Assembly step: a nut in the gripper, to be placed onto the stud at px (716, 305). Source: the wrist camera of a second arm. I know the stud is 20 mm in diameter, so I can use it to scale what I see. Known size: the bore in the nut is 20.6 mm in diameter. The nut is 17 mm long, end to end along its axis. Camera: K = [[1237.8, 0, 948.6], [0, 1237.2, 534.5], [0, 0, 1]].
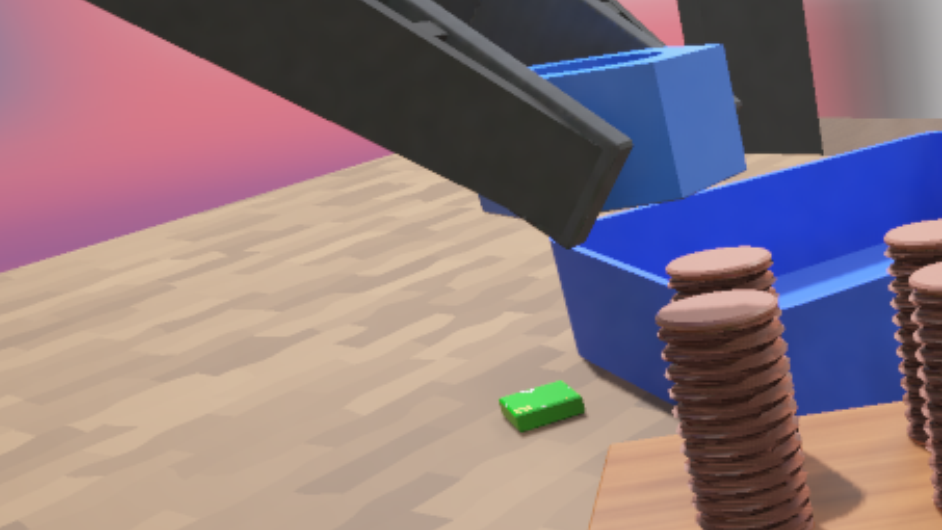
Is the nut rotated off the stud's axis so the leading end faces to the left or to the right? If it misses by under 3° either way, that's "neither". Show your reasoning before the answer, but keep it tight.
Leading end at [617, 191]
10 mm back along its center line: [599, 118]
If it were straight, that would be at [601, 117]
The difference has a component of 2.0 px to the left
At about 7.46 px/mm, that's 2.0 / 7.46 = 0.3 mm
Its tail end leans asin(0.3 / 10) = 2° that way, so its leading end points to the right
Final answer: neither
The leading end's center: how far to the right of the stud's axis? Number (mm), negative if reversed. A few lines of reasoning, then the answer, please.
Leading end at [617, 191], stud at [716, 305]
Gap along the axis ≈ 20.3 mm
Pushed straight on, it lands at [646, 331]
Its miss has a component of 73.7 px to the left
Scale that way ≈ 6.69 px/mm
Offset = 73.7 / 6.69 = 11.0 mm
Final answer: -11.0
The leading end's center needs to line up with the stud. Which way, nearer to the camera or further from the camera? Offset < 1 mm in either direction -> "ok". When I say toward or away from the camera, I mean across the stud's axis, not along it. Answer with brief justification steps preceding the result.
Leading end at [617, 191], stud at [716, 305]
Gap along the axis ≈ 20.3 mm
Pushed straight on, it lands at [646, 331]
Its miss has a component of 15.0 px nearer to the camera
Scale that way ≈ 1.61 px/mm
Offset = 15.0 / 1.61 = 9.3 mm
Final answer: further
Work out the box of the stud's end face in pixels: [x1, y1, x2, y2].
[658, 290, 773, 322]
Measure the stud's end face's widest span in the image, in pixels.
117 px
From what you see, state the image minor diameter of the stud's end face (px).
28 px
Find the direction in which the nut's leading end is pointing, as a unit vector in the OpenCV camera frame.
[0.12, 0.89, 0.43]
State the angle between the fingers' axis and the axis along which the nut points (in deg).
50°
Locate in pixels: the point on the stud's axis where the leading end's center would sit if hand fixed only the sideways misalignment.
[691, 172]
